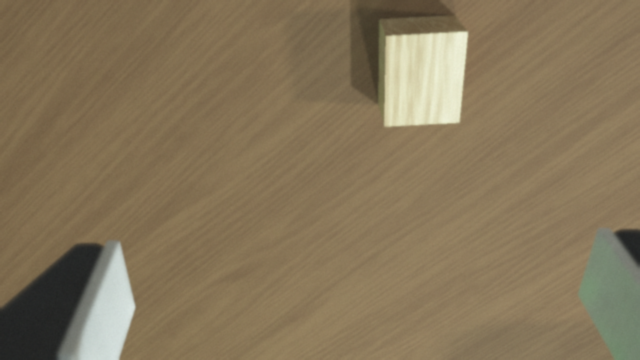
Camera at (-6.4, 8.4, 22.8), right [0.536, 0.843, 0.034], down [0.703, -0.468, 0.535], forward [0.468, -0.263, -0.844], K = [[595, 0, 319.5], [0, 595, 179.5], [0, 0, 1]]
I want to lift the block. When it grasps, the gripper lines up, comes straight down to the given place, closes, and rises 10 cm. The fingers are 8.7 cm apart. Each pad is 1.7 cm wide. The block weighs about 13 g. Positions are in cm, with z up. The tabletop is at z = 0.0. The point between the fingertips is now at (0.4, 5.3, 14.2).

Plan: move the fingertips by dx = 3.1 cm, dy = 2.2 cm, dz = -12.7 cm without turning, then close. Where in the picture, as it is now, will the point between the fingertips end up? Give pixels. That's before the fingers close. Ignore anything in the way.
(418, 76)

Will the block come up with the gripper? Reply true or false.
true

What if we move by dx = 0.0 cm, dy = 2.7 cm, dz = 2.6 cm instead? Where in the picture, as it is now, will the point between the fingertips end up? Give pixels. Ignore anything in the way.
(539, 310)

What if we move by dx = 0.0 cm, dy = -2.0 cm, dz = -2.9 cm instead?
(277, 223)

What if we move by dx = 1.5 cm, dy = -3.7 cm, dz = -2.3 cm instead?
(256, 309)

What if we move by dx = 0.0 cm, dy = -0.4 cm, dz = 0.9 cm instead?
(346, 309)

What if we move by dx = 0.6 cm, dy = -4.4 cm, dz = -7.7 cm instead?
(229, 180)

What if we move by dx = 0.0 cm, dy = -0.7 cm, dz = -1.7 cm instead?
(323, 229)

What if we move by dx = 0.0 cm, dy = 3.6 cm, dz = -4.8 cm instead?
(469, 72)
